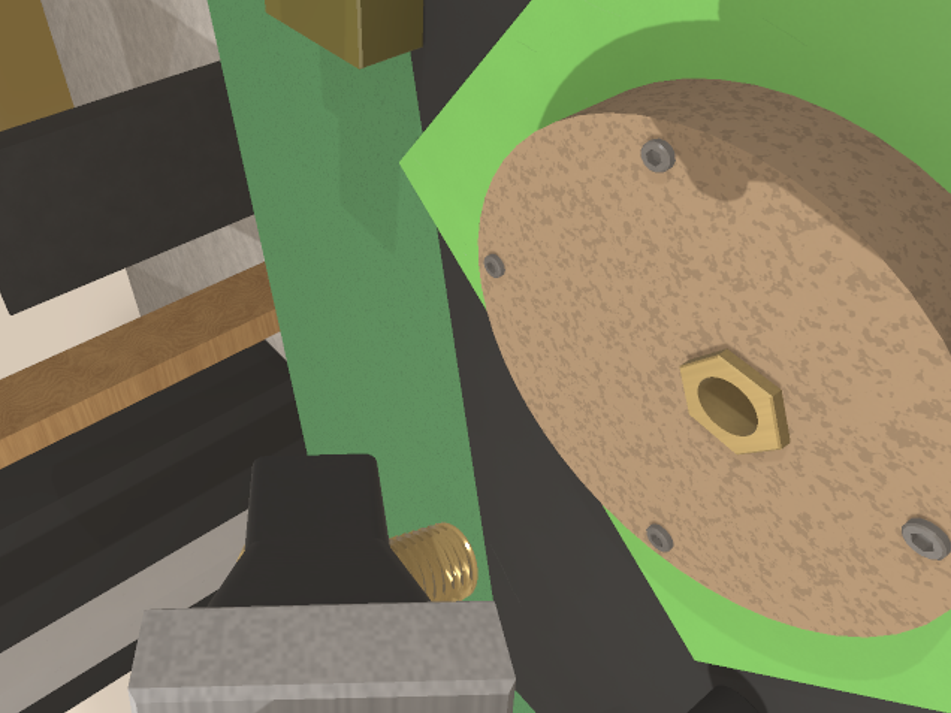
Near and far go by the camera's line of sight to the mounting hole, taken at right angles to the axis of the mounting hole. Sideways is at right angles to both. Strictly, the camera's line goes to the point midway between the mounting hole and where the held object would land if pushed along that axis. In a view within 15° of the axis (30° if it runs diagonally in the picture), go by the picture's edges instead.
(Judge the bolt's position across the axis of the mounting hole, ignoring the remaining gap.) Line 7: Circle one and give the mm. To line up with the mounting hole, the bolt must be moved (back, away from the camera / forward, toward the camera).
Back, away from the camera, 9.2 mm
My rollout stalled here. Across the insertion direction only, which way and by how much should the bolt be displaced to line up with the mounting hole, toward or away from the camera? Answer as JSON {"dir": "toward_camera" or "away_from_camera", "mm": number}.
{"dir": "away_from_camera", "mm": 9.2}
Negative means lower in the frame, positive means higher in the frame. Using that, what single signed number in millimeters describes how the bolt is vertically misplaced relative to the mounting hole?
+5.3 mm
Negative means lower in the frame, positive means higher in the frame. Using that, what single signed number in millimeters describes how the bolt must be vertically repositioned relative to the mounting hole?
-5.3 mm
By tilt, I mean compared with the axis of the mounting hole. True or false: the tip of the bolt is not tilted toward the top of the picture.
True
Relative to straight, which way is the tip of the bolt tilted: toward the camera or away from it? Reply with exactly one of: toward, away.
away
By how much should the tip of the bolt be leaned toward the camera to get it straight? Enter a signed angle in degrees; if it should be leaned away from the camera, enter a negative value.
20°
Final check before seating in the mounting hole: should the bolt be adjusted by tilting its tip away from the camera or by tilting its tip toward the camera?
It should be adjusted by tilting its tip 20° toward the camera.
